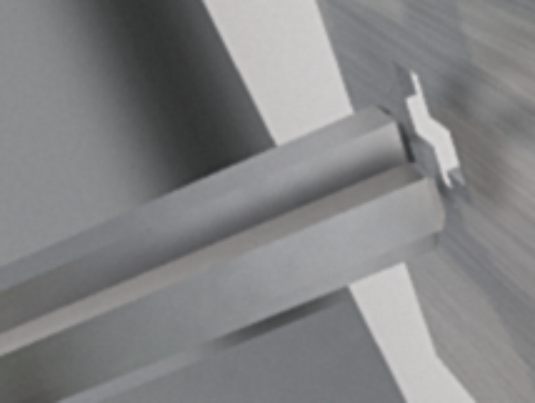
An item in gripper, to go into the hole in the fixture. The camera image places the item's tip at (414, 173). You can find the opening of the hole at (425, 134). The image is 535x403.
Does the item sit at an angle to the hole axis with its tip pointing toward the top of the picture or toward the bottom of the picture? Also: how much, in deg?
0°
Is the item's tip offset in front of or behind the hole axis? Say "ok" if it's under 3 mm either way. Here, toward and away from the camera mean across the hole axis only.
ok
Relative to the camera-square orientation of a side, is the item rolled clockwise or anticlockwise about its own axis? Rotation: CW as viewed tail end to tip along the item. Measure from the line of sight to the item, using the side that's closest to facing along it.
clockwise
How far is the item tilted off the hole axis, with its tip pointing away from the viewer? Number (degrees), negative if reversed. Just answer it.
-1
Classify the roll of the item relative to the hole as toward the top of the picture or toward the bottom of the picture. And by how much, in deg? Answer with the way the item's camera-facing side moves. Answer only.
0°
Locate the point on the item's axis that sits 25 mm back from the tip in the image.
(239, 246)
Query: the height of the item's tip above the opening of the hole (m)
0.0036
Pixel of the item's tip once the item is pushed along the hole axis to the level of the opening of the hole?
(440, 162)
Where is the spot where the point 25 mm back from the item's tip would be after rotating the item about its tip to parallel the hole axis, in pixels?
(239, 247)
